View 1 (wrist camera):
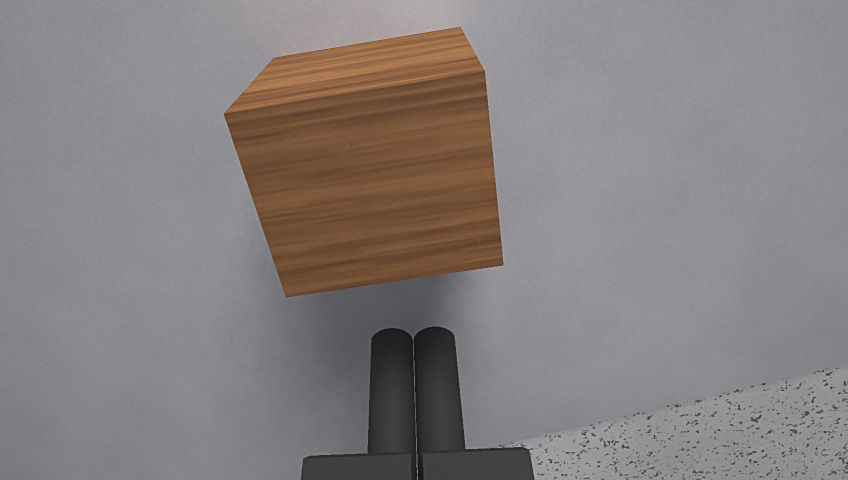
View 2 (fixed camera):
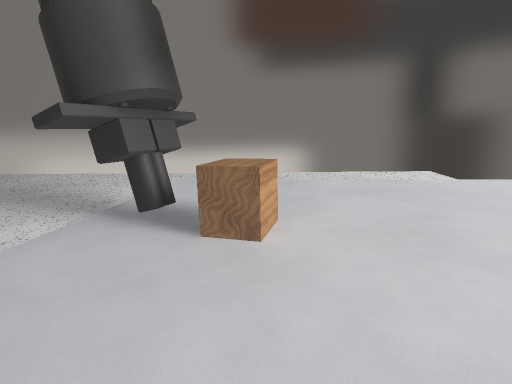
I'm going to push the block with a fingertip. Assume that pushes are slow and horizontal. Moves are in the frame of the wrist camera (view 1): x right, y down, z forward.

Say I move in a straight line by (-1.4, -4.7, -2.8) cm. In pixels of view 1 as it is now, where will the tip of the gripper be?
(336, 128)

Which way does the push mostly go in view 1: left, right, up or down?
up

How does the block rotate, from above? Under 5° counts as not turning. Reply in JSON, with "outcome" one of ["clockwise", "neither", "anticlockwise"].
{"outcome": "clockwise"}
